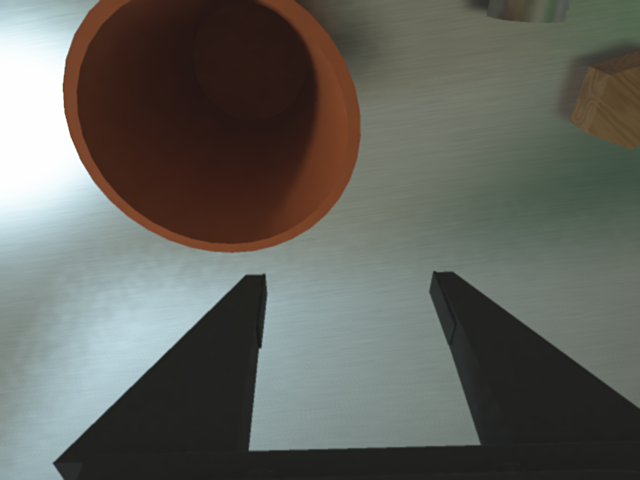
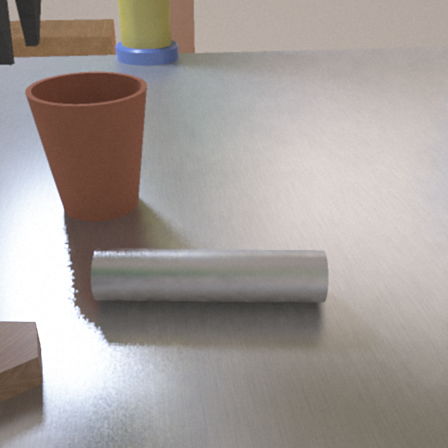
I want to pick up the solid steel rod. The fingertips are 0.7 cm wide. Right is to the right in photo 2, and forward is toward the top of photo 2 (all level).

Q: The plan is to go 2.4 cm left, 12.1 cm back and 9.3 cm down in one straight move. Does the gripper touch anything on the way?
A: No.
